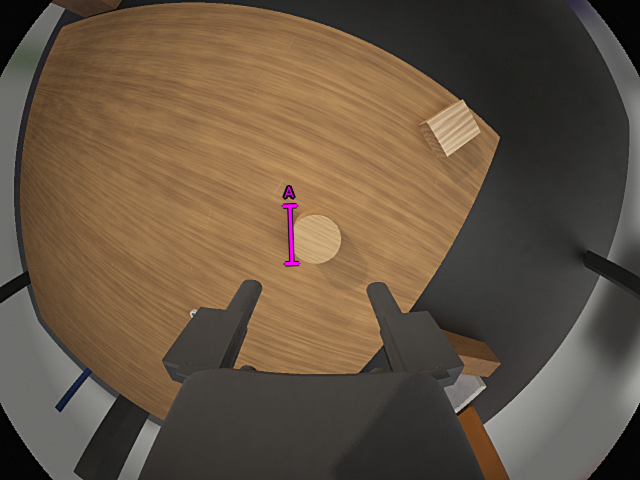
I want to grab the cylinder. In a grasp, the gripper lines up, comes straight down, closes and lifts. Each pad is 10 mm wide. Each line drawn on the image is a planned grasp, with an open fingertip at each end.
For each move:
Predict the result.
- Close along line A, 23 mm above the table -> It slips out as the fingers close.
